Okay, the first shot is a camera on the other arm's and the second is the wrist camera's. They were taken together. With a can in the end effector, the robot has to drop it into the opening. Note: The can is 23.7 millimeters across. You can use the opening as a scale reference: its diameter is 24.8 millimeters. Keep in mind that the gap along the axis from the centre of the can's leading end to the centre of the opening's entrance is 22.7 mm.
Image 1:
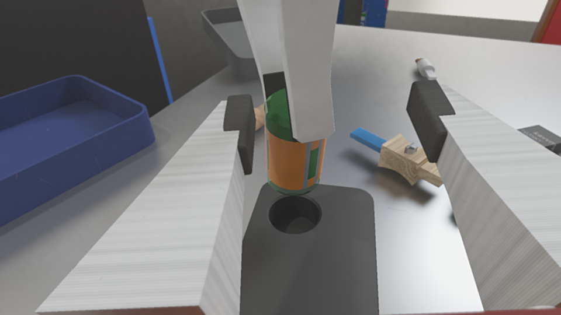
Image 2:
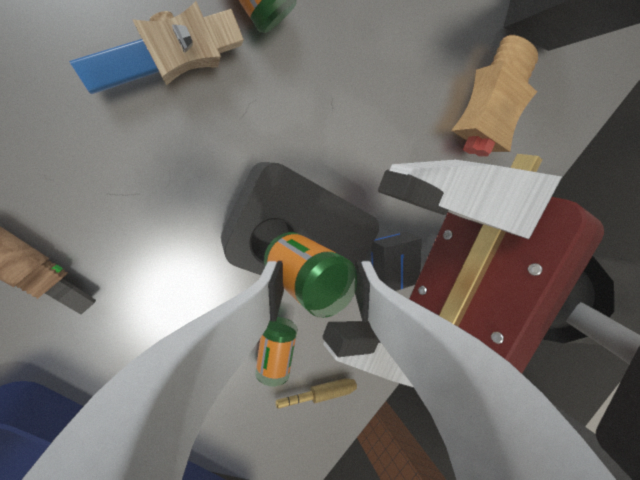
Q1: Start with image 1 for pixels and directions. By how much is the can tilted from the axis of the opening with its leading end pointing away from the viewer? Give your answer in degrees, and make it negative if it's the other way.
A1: 8
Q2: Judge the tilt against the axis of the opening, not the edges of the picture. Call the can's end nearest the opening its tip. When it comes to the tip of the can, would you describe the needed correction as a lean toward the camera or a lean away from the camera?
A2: Toward
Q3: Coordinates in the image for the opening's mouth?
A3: [293, 212]
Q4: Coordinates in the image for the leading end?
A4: [293, 177]
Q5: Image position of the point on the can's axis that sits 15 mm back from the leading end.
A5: [294, 153]
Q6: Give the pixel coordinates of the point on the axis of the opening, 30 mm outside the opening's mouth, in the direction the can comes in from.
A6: [293, 163]
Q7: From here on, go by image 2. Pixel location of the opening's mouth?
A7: [274, 242]
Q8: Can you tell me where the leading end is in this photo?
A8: [286, 255]
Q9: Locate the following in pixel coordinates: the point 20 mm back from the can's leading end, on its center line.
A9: [306, 270]
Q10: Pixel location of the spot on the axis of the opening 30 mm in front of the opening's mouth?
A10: [290, 260]
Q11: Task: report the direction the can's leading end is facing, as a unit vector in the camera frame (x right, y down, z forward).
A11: [-0.51, -0.27, 0.81]
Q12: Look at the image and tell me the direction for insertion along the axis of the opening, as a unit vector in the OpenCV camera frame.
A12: [-0.37, -0.29, 0.88]
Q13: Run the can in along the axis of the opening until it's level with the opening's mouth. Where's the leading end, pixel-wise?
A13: [275, 242]
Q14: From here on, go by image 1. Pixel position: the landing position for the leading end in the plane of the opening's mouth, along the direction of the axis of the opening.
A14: [293, 212]
